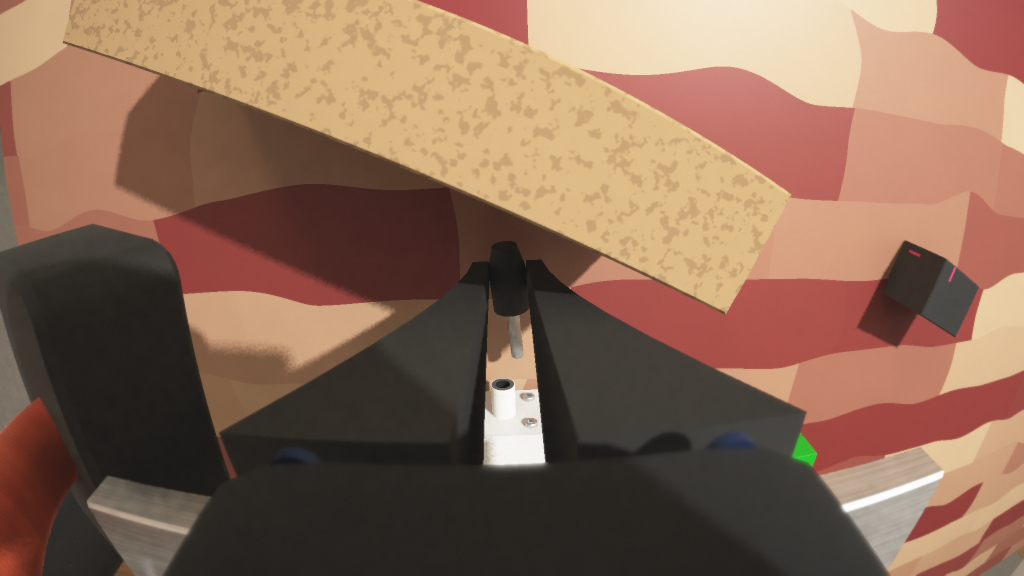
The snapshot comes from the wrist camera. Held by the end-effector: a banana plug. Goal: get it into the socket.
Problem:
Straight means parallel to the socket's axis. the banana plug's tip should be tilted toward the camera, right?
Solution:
yes
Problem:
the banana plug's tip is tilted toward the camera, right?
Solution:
no
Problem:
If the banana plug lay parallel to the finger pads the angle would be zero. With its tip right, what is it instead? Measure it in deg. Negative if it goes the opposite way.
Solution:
5
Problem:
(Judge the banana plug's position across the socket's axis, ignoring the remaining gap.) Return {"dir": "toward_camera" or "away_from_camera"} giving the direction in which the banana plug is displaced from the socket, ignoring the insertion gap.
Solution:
{"dir": "away_from_camera"}
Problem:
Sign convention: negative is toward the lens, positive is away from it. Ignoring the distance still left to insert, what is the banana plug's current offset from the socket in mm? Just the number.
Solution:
3.3
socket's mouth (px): [502, 384]
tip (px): [517, 356]
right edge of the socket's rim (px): [510, 384]
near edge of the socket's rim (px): [502, 388]
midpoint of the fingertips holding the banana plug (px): [507, 269]
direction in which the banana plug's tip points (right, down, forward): [0.11, 0.89, 0.45]
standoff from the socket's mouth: 8.4 mm
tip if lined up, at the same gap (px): [501, 361]
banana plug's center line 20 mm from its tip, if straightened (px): [516, 298]
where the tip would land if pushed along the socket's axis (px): [518, 378]
